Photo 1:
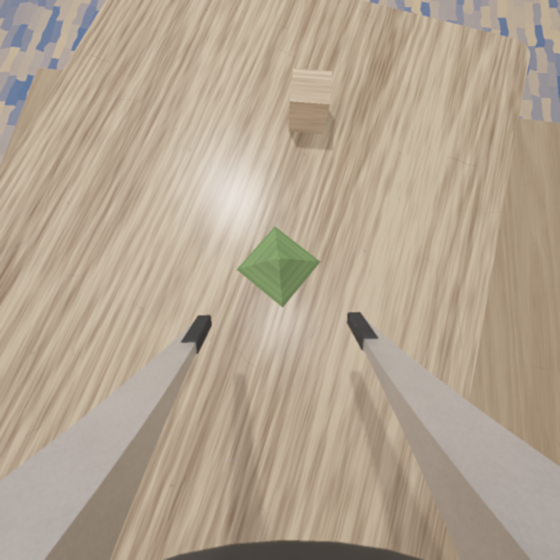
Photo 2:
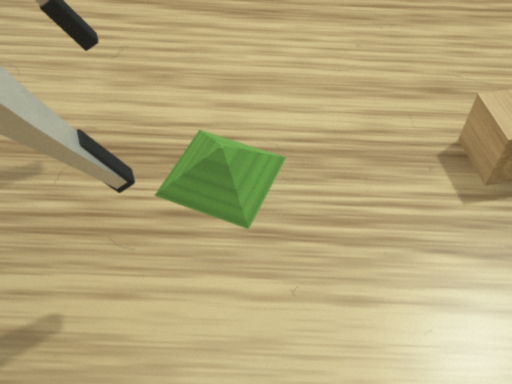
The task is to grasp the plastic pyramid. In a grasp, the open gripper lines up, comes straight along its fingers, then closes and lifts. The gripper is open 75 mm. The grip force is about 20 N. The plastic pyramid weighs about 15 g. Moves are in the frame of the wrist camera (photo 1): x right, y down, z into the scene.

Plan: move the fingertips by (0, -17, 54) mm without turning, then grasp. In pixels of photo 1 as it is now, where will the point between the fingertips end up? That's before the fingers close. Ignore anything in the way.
(280, 286)

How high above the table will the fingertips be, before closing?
8 mm

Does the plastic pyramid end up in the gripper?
No.
